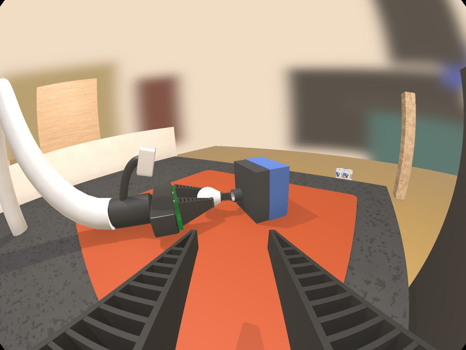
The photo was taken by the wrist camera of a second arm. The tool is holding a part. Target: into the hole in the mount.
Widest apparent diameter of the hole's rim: 11 px
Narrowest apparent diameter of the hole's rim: 3 px
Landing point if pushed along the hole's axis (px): [233, 195]
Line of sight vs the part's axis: 89°
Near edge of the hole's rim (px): [234, 195]
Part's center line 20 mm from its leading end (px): [218, 197]
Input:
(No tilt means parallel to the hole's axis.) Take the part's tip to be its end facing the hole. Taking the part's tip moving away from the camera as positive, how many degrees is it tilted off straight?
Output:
-16°
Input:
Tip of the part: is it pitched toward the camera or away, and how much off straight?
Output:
Toward, 16°
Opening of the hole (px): [232, 195]
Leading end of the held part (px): [231, 196]
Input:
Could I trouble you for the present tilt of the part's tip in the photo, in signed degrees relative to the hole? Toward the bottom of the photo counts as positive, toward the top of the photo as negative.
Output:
+8°
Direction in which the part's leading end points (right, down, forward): [1.00, -0.07, 0.04]
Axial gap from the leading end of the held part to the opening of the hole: 4 mm
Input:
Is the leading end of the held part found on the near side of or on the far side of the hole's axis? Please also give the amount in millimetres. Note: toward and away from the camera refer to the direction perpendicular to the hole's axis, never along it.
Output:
Hard to tell from this view: probably between 25 mm to the near side and 2 mm to the near side. I'd look again from closer, or from another side.
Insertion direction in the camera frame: [0.93, -0.16, 0.33]
